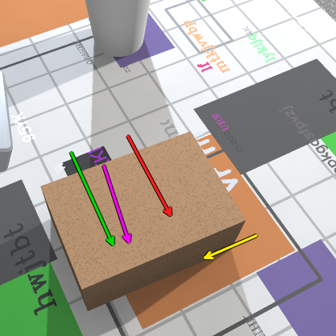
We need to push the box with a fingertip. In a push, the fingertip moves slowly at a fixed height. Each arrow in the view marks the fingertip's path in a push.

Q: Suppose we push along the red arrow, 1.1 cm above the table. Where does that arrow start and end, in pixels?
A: From (128, 136) to (170, 214)

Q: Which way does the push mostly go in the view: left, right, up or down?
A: down

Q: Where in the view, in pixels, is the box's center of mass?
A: (140, 219)

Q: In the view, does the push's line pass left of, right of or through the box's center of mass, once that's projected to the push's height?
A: Right of it

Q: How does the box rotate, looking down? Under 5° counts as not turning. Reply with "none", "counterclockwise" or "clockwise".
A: clockwise
